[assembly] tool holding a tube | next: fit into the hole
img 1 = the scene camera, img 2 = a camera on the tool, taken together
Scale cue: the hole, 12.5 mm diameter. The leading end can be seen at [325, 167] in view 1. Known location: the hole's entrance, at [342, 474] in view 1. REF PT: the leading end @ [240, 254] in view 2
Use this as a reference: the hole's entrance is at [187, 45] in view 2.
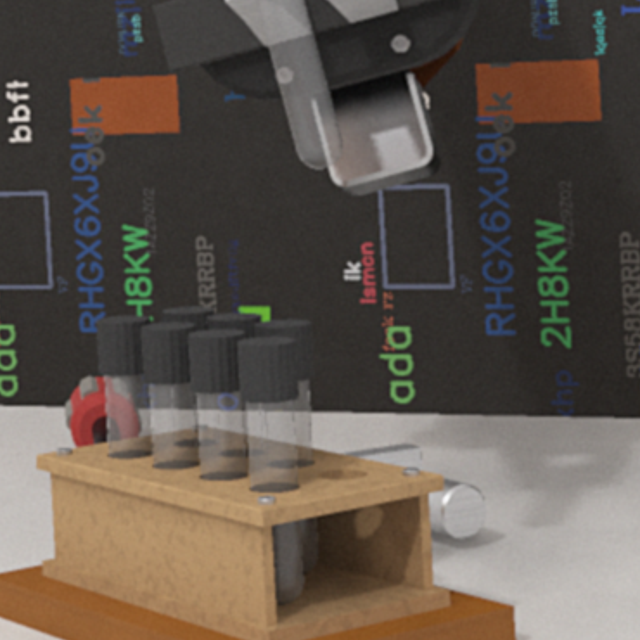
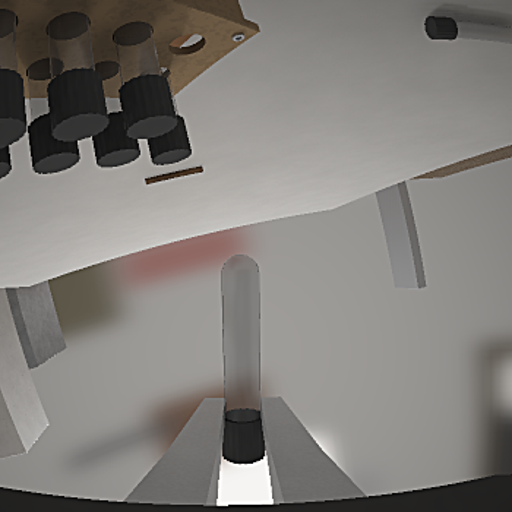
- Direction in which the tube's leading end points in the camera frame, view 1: [0.25, 0.96, -0.11]
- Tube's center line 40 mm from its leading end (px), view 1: [283, 11]
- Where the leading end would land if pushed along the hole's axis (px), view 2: [187, 44]
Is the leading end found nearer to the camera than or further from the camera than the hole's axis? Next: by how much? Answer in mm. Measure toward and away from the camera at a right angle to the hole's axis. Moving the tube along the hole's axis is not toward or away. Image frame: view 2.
0.0 mm
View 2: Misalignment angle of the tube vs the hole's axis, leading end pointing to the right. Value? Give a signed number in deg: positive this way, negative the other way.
+13
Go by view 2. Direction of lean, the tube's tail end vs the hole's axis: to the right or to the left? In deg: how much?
Left, 13°
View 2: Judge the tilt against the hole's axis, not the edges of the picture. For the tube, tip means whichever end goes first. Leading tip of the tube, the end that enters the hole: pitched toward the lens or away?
Away
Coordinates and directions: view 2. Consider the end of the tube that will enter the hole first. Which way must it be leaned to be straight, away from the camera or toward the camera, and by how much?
Toward the camera, 4°
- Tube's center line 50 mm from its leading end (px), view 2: [243, 415]
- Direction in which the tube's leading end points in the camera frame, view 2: [-0.02, -0.99, -0.17]
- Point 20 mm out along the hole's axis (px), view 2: [199, 90]
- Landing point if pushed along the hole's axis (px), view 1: [342, 474]
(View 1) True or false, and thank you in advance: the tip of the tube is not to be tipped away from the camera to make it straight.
False
